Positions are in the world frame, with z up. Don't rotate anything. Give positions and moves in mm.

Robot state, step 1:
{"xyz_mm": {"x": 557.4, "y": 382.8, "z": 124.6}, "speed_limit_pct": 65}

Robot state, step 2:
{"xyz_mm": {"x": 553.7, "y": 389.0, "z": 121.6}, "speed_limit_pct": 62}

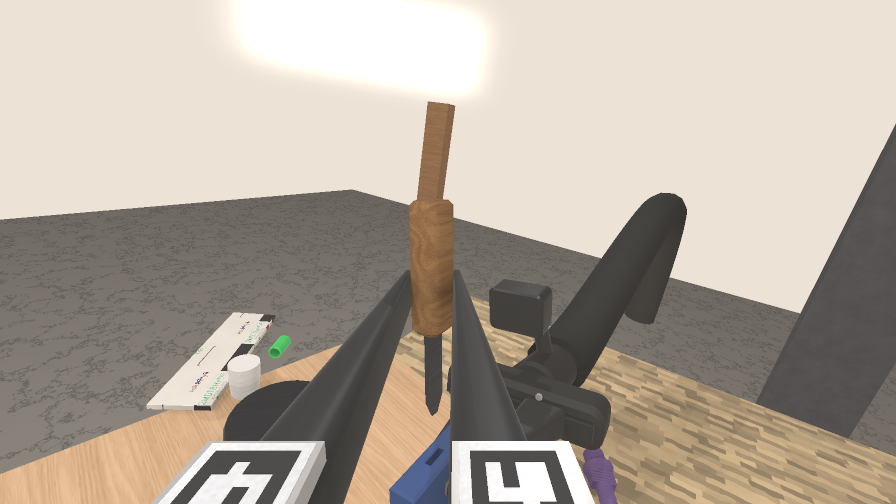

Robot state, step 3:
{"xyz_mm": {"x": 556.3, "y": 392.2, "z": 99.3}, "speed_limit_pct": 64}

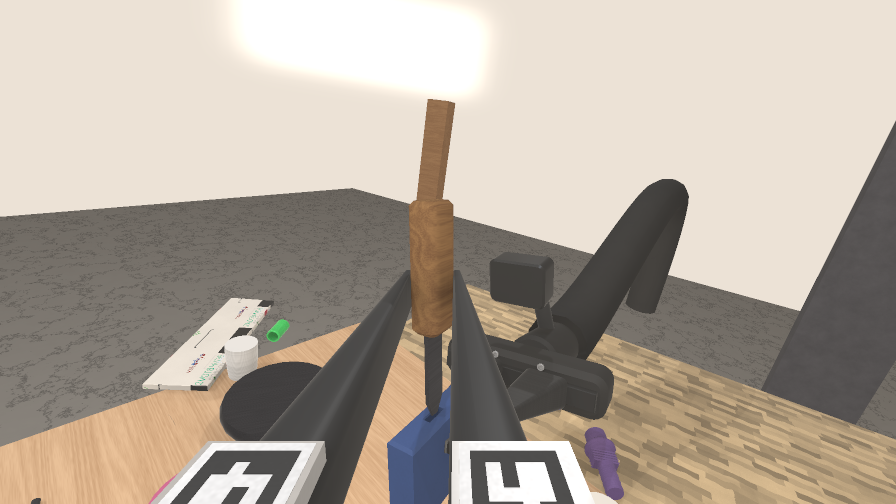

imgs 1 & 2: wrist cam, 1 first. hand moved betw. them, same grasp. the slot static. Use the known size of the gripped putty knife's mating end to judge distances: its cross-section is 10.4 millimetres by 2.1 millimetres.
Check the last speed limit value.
64%
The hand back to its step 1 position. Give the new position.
{"x": 557.4, "y": 382.8, "z": 124.6}
